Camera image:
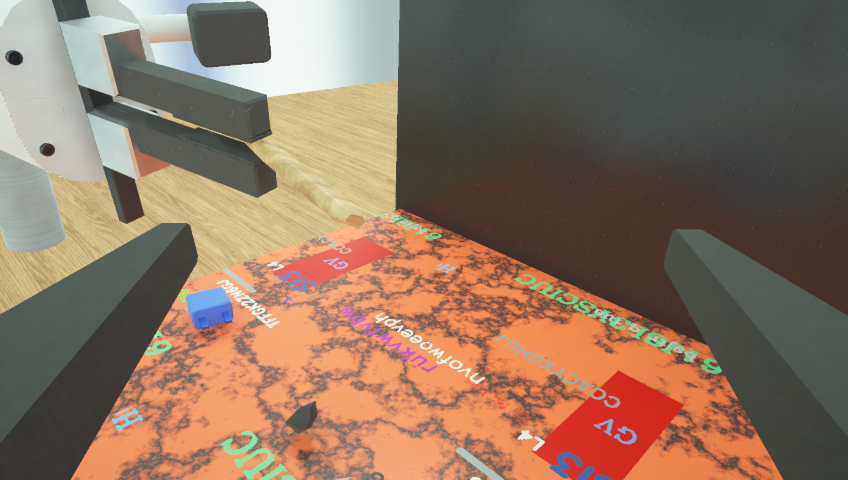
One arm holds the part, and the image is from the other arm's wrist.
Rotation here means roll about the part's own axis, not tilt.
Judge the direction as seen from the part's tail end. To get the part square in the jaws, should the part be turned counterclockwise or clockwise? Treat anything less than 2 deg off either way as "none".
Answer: Clockwise
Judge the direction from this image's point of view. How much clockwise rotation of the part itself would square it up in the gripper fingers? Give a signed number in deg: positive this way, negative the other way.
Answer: -31
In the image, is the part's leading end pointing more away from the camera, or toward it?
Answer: Toward
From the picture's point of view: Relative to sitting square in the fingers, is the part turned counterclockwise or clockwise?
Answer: Clockwise
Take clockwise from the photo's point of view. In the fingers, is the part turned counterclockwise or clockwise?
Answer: Clockwise
